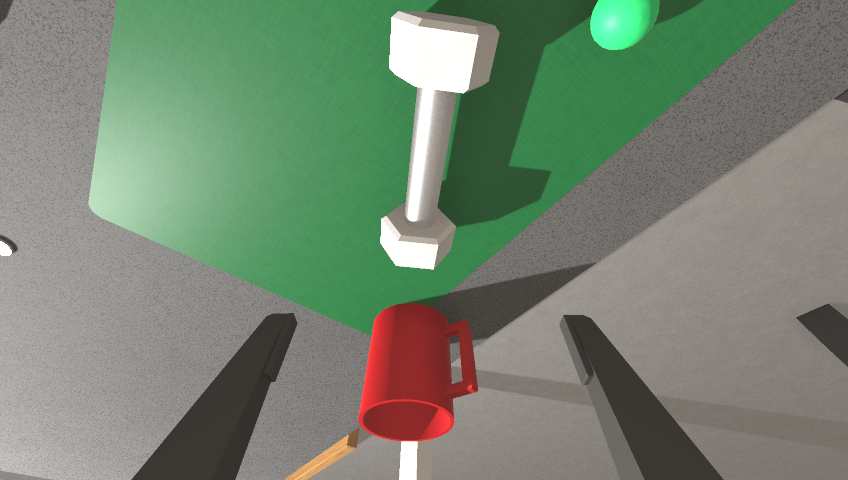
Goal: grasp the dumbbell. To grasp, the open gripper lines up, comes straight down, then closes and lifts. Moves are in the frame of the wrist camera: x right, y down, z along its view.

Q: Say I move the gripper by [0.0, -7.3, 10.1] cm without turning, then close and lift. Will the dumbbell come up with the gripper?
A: No.

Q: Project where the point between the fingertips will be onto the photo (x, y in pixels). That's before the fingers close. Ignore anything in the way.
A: [426, 168]
